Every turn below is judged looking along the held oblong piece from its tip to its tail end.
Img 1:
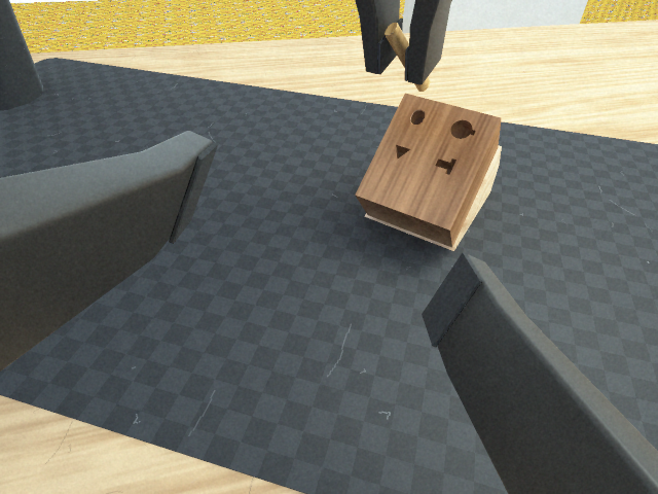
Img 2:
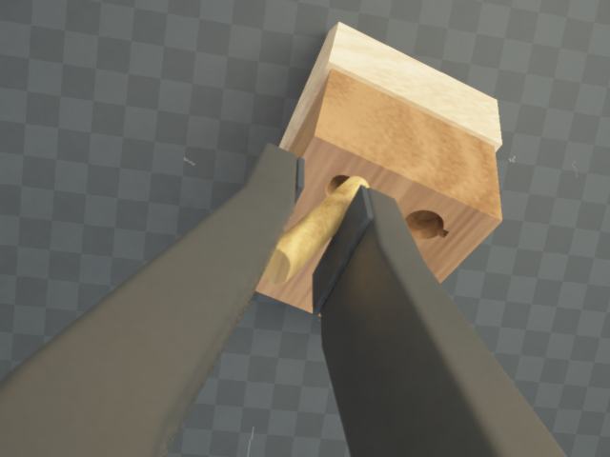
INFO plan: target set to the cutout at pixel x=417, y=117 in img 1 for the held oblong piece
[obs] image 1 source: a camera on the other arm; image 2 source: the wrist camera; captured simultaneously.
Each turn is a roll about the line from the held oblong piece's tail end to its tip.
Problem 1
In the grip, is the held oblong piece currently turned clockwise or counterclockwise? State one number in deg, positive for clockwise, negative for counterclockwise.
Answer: +10
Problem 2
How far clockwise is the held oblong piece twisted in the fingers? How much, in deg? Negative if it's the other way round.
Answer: +10
